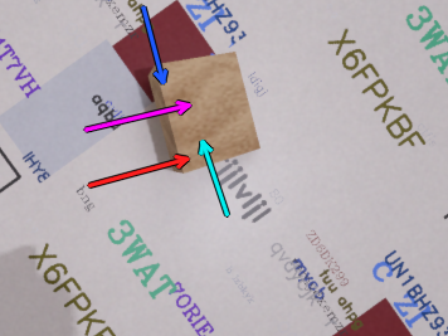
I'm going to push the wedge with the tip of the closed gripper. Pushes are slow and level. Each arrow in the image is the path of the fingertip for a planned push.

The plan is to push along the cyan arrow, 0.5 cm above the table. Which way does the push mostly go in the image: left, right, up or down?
up

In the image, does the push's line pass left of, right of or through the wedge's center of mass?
Through it

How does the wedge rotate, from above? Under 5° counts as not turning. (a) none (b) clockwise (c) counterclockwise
a
